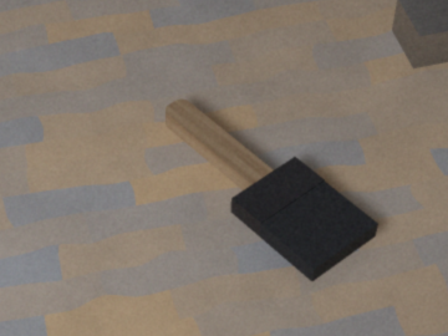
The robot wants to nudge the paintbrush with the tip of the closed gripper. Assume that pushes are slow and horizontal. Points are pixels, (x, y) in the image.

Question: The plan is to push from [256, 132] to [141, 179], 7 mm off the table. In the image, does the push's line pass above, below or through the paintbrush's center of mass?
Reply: Above it

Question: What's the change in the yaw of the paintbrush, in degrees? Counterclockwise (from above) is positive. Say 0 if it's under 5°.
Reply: 39
